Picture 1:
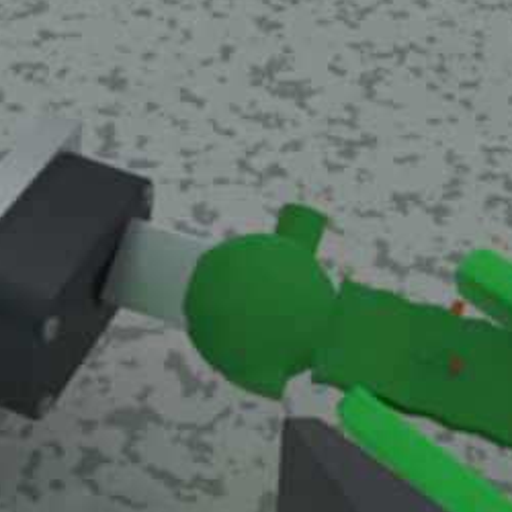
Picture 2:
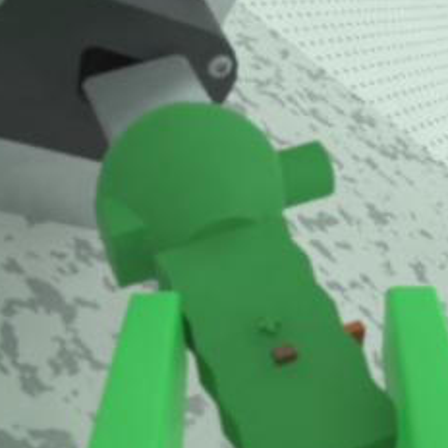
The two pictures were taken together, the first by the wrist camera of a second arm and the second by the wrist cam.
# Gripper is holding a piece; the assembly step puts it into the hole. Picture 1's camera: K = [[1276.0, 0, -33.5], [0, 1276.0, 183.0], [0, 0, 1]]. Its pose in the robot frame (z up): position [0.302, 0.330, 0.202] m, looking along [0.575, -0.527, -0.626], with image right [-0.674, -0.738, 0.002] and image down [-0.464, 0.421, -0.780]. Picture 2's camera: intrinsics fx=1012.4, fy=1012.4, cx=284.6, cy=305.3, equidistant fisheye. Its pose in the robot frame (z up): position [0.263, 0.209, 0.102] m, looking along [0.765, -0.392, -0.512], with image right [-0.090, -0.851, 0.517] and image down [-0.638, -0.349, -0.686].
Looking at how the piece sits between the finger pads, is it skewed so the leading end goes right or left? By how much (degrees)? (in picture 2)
22.2° left
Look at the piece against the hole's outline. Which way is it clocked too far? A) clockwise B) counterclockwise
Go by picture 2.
B
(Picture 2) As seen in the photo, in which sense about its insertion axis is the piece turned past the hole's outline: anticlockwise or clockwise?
anticlockwise
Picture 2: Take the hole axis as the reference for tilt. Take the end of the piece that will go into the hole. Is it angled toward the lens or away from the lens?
Toward the lens
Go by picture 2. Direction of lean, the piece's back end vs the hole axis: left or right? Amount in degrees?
2.6° right
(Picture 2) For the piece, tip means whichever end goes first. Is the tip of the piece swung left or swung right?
It's swung left.
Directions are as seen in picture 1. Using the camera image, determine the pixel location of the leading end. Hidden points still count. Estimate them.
(118, 263)
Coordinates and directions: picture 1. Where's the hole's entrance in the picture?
(112, 269)
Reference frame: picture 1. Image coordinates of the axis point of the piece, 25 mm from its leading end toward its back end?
(237, 301)
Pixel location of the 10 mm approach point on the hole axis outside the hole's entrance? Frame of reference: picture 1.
(157, 286)
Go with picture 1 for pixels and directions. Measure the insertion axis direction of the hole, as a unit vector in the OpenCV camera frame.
[-0.87, -0.32, 0.39]
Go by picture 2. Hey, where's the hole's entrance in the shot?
(124, 85)
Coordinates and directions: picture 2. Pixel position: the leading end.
(135, 85)
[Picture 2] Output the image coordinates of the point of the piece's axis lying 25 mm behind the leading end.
(182, 177)
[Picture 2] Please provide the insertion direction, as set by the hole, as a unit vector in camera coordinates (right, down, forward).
[-0.34, -0.71, 0.61]
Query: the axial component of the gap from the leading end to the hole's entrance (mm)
0.6
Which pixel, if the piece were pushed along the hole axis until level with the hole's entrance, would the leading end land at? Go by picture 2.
(134, 83)
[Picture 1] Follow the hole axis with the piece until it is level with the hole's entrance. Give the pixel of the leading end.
(115, 262)
